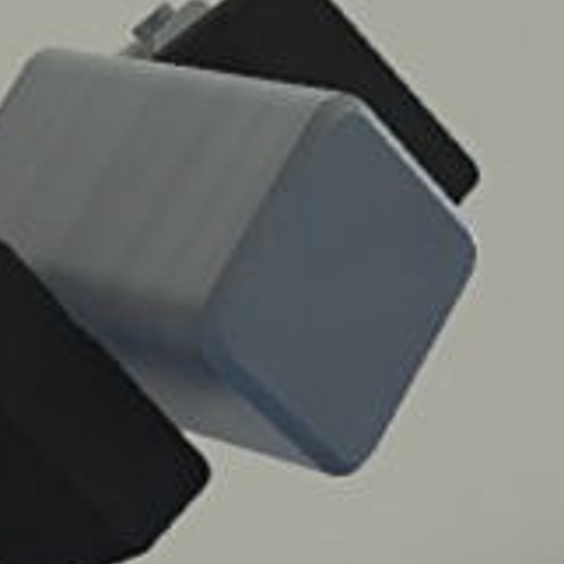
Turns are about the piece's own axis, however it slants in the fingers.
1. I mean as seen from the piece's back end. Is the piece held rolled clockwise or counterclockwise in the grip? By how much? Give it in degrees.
clockwise, 19°
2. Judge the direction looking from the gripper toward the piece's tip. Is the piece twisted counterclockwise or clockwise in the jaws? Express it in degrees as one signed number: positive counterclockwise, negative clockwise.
-19
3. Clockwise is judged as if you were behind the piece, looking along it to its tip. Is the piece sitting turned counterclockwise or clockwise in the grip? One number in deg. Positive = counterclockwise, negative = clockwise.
-19
